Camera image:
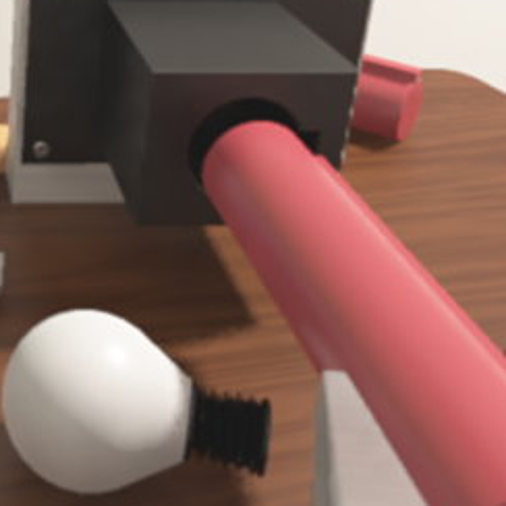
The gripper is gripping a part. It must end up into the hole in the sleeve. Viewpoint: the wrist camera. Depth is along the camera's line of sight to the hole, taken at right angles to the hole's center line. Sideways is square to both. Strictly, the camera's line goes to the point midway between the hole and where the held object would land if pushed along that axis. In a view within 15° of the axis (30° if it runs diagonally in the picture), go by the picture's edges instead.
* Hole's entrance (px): (244, 151)
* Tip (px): (252, 167)
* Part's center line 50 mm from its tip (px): (358, 310)
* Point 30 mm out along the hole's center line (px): (297, 222)

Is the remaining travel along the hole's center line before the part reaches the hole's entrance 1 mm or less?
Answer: No
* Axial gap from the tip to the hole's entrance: 6.9 mm
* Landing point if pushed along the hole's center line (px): (241, 153)
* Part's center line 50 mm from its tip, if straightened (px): (357, 310)
